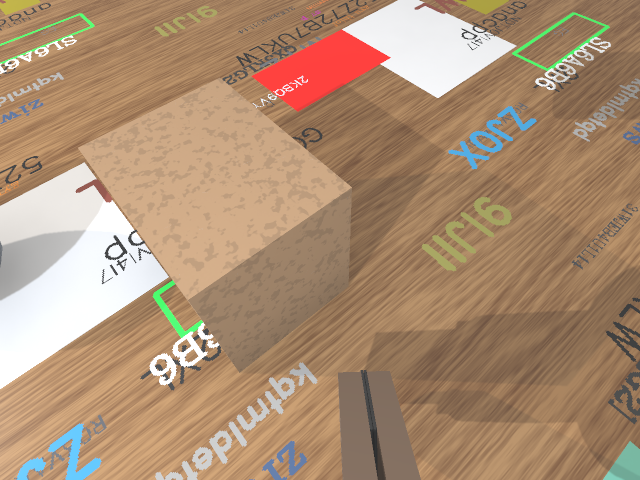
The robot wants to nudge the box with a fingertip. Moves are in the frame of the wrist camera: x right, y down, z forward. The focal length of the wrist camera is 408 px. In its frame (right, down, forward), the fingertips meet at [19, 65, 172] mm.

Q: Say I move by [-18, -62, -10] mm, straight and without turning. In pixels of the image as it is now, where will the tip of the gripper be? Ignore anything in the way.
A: [321, 247]

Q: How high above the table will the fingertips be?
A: 59 mm

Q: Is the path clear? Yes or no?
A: No

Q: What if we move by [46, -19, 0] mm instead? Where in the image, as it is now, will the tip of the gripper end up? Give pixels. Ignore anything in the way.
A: [473, 349]

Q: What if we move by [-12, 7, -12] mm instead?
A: [335, 423]
